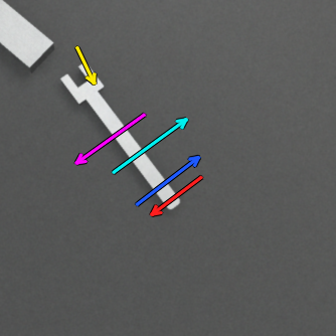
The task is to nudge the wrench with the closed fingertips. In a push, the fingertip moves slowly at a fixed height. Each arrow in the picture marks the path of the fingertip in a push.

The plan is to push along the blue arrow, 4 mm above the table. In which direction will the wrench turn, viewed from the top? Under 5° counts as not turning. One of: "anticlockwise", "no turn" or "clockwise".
anticlockwise
